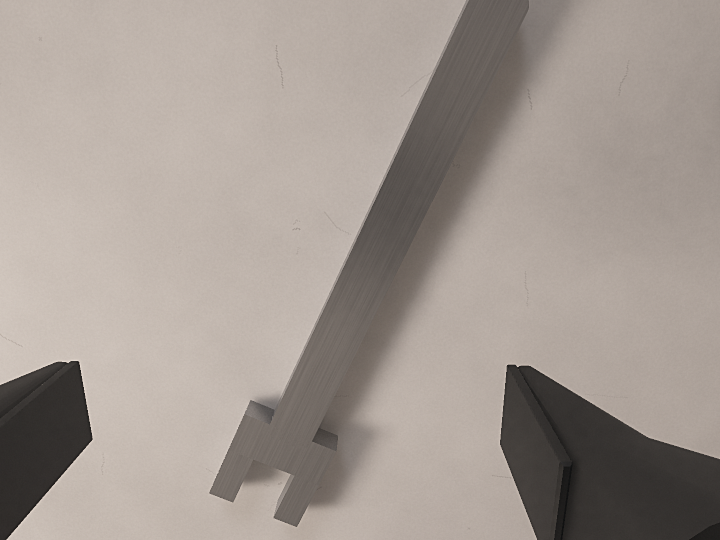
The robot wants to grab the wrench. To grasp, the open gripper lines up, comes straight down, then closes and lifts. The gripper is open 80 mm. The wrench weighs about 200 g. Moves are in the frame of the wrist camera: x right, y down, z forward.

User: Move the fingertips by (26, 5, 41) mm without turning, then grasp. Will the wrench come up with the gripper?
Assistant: No.

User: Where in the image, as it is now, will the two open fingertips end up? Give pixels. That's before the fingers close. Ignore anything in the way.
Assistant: (263, 379) and (559, 382)

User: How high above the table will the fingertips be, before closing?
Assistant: 28 mm
